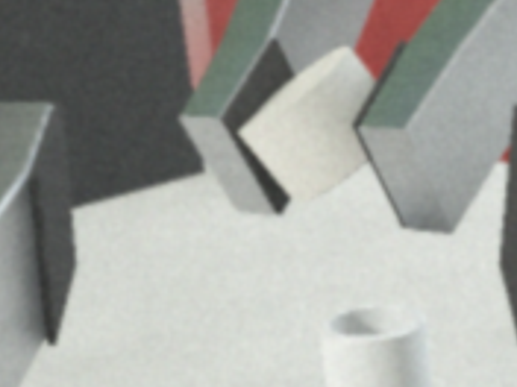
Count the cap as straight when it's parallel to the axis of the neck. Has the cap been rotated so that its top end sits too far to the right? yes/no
no

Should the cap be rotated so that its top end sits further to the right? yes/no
yes

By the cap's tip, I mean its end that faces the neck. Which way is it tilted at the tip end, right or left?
right
